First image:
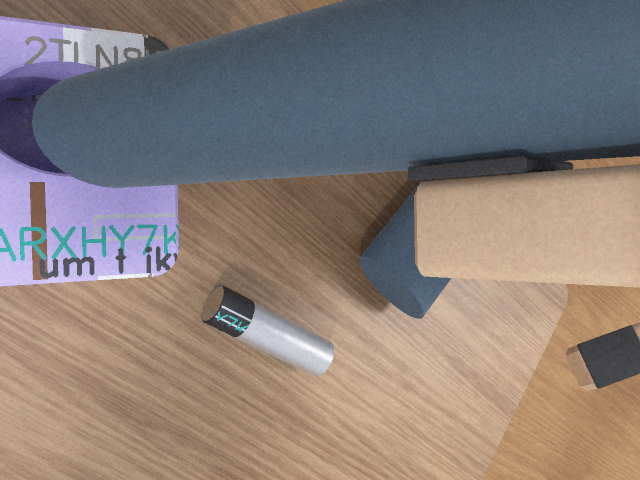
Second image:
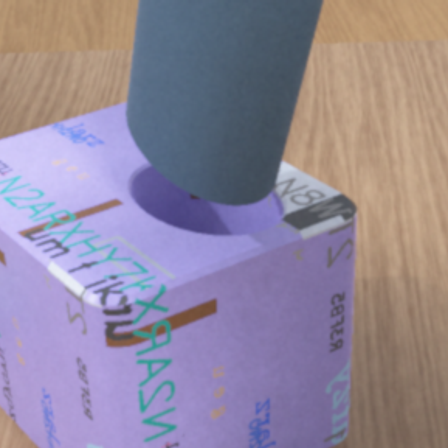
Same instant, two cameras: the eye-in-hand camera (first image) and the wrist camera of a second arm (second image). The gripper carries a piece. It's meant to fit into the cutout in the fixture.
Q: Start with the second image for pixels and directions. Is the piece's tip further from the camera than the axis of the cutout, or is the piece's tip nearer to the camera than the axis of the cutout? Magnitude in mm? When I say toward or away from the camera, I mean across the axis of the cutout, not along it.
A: Nearer, 7.5 mm
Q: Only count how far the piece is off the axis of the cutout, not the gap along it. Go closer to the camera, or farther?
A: Farther.
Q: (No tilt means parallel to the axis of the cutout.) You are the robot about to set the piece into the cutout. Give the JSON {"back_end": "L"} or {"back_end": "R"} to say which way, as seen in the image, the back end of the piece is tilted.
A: {"back_end": "R"}
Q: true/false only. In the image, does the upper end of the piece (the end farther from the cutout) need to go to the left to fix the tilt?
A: true
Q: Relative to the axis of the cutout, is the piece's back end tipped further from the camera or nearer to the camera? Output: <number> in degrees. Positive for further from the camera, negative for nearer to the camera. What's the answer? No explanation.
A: -16
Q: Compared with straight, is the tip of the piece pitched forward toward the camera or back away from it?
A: The tip is pitched back away from the camera.
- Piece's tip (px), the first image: (114, 131)
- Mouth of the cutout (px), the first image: (72, 118)
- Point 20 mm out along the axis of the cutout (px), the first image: (90, 105)
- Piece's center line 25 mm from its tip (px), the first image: (186, 120)
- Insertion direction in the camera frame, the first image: [-0.51, -0.04, 0.86]
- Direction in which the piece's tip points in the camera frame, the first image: [-0.77, -0.02, 0.64]
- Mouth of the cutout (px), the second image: (205, 193)
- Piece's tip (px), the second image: (201, 139)
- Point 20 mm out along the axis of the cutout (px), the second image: (201, 95)
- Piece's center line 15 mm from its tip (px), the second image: (213, 72)
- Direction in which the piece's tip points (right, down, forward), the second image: [-0.13, 0.58, 0.81]
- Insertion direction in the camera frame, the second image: [0.06, 0.78, 0.62]
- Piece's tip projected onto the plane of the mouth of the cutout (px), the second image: (204, 210)
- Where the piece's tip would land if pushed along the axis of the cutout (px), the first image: (100, 138)
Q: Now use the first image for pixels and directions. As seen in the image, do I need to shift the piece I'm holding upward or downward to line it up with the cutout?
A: upward
